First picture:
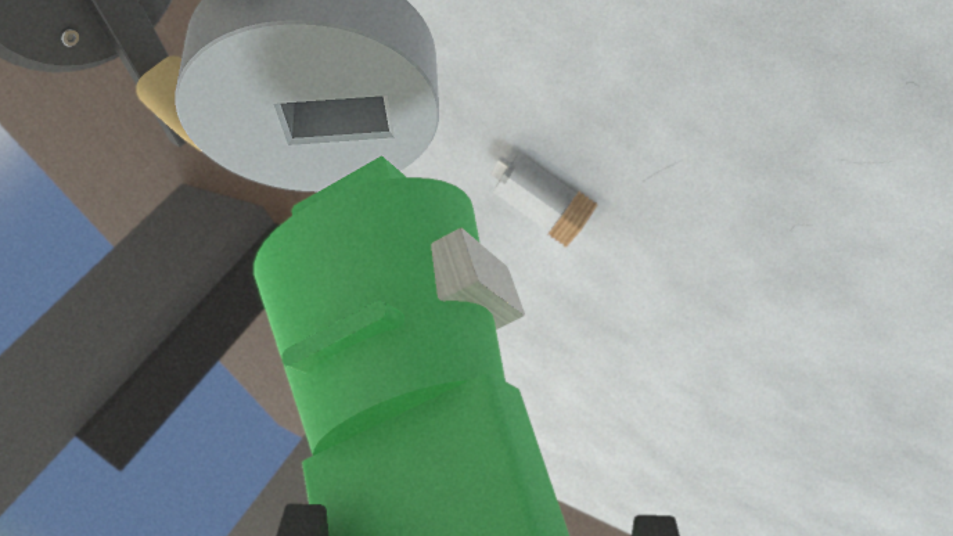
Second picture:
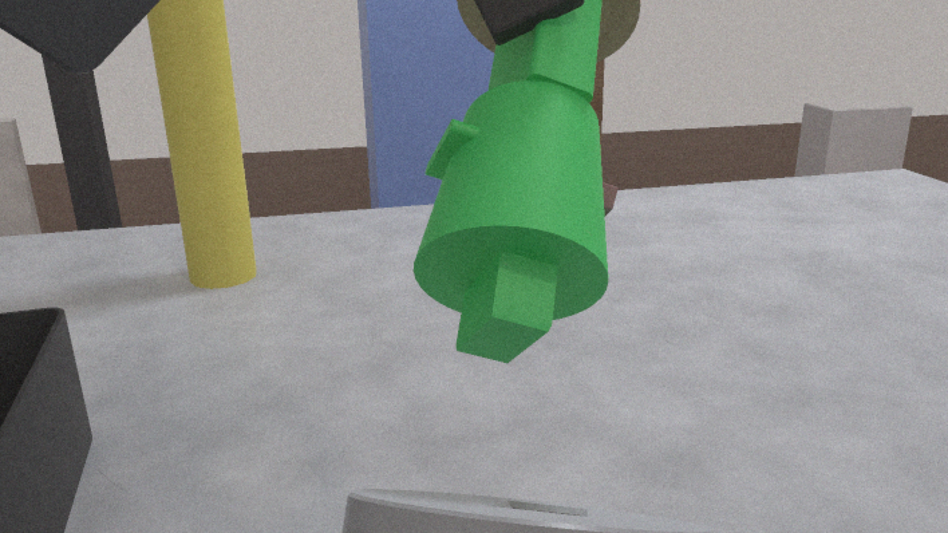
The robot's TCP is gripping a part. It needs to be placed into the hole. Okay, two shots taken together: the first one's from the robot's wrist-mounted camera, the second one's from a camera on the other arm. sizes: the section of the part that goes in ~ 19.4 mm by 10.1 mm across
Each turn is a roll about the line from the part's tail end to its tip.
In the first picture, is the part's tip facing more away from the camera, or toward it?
Away

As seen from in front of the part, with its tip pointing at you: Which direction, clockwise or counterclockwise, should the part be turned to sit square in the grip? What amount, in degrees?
27 degrees counterclockwise

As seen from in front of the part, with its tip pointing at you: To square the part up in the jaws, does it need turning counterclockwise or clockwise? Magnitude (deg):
27 degrees counterclockwise

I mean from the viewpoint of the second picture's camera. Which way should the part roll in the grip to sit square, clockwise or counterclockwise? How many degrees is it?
27 degrees counterclockwise

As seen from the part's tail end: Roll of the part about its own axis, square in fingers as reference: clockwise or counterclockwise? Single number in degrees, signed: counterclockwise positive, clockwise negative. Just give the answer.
27
